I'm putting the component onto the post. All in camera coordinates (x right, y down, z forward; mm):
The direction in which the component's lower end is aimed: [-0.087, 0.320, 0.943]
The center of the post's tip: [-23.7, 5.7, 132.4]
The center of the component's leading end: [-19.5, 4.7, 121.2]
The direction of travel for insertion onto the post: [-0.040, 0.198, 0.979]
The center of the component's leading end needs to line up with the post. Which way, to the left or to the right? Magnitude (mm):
3.8 mm left

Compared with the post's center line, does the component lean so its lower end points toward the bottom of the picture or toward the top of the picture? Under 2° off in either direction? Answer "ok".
Down

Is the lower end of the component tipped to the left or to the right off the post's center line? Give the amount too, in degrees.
2.7° left

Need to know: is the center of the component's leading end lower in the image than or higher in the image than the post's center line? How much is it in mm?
1.2 mm lower
